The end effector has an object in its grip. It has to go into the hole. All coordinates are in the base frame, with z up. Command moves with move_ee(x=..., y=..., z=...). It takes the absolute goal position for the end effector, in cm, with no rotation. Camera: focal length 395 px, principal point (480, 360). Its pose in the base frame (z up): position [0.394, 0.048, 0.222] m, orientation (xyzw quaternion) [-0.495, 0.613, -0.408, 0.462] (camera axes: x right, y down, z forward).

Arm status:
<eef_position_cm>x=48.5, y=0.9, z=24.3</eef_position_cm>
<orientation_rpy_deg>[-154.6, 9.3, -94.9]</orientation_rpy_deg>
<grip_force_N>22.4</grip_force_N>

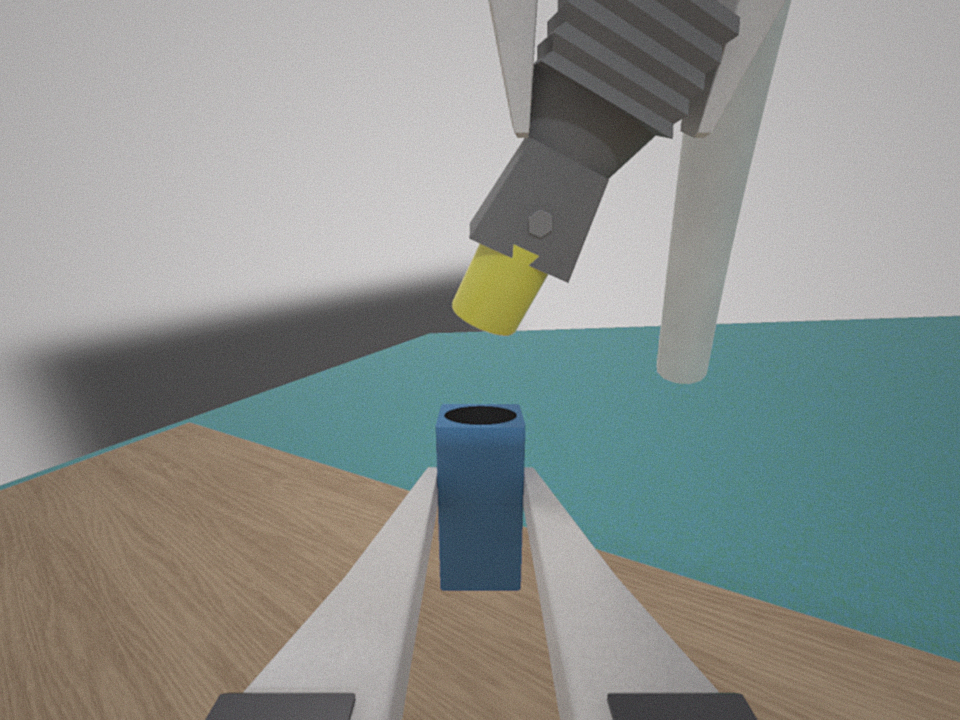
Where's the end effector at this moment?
x=48.5, y=0.9, z=24.3
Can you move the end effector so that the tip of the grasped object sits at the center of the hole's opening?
move_ee(x=47.7, y=1.5, z=21.9)
